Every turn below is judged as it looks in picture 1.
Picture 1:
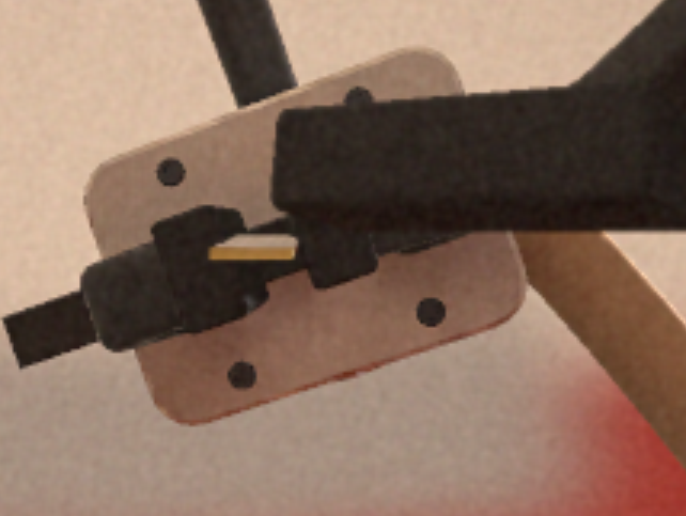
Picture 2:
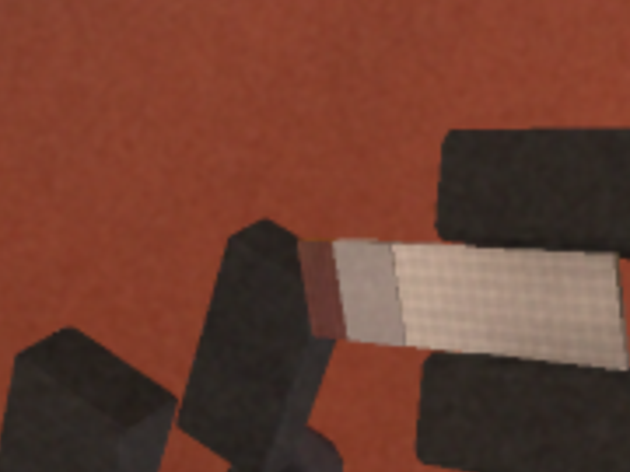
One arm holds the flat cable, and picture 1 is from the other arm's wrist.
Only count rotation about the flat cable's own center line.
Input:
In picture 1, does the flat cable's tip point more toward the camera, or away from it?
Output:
toward
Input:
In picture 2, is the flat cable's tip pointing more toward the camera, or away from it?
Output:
away
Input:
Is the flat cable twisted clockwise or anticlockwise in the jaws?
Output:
clockwise
